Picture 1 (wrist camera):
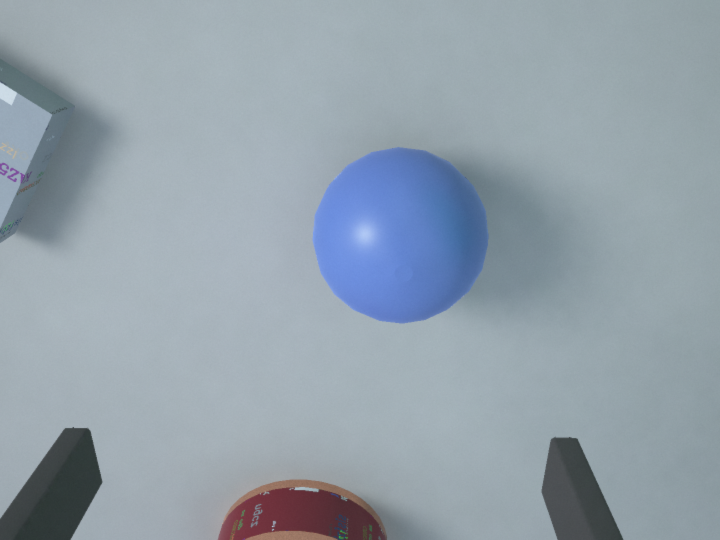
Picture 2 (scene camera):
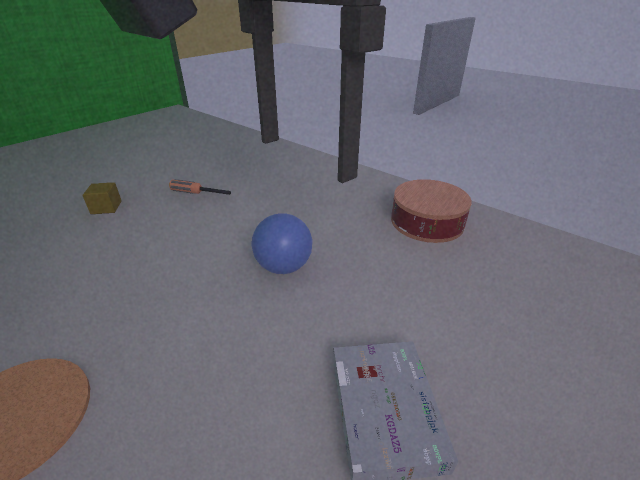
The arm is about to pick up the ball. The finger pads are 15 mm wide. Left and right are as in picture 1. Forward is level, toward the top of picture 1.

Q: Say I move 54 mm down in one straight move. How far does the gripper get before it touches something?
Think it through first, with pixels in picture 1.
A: Path of the gripper's tip: [320, 456] to [335, 327]
Height above the table: 118 mm to 64 mm
Nothing is in the way.
Answer: All the way

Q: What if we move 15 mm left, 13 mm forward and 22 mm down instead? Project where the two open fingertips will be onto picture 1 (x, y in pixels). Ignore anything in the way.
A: [67, 345] and [465, 352]
